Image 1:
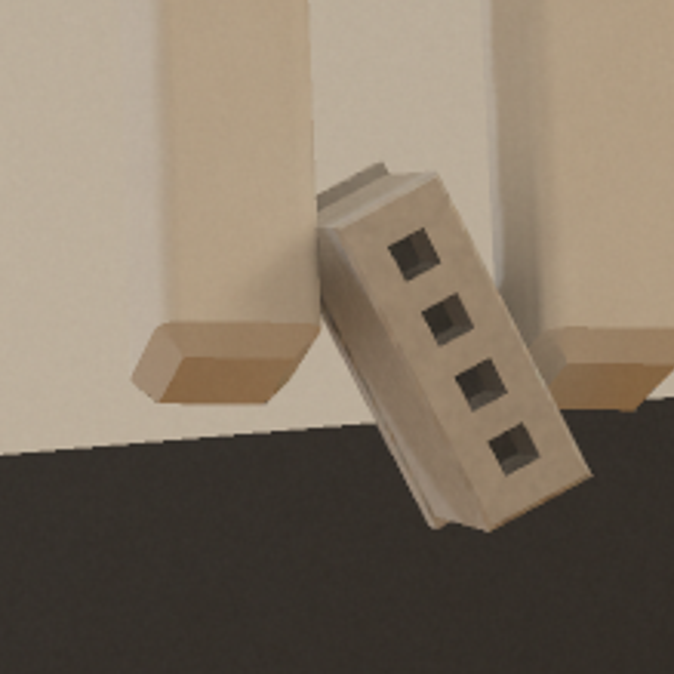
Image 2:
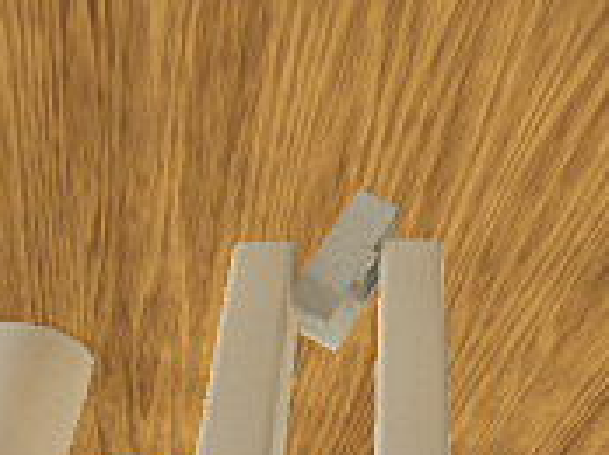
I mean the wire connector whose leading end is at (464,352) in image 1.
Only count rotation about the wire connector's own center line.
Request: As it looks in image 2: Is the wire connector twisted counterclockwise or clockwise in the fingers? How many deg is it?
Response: Clockwise, 29 degrees
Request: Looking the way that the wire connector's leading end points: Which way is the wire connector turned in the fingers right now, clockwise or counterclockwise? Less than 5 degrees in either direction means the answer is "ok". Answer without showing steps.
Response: Clockwise
